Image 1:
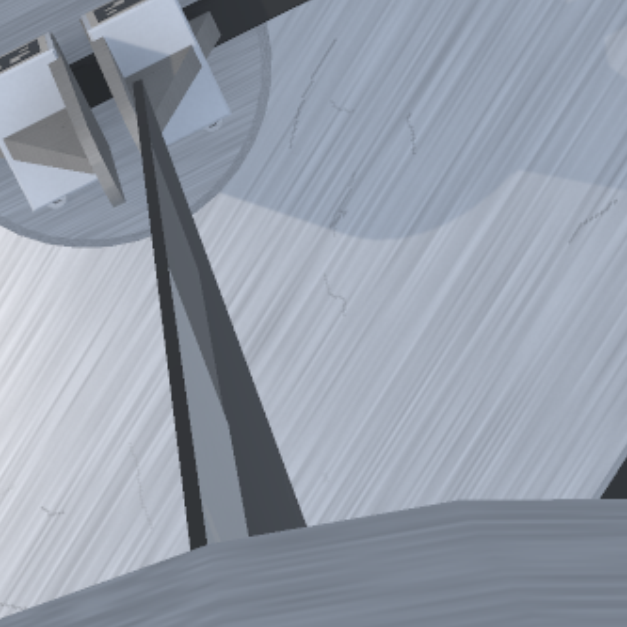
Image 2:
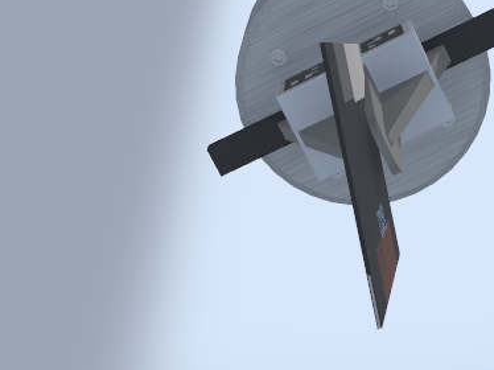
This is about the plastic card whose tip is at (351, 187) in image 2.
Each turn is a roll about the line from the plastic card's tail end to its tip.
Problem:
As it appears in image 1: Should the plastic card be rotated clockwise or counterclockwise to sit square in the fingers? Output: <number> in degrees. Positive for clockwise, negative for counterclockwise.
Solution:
14
